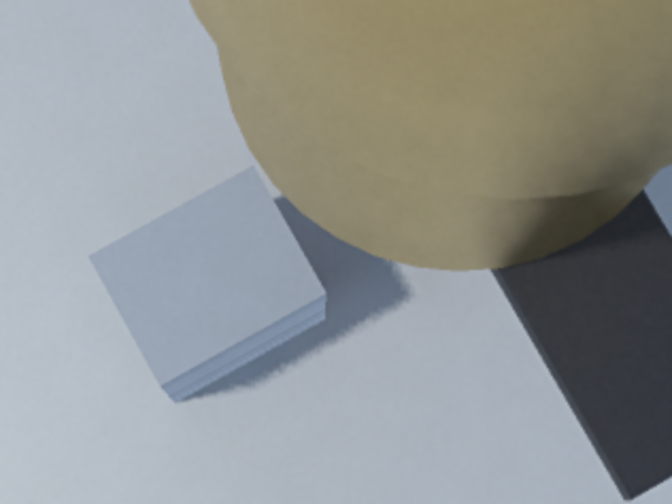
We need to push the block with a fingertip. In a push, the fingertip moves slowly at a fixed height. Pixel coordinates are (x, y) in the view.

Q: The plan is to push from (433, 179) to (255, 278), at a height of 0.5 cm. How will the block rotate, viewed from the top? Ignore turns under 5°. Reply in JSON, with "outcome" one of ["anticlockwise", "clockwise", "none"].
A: {"outcome": "none"}
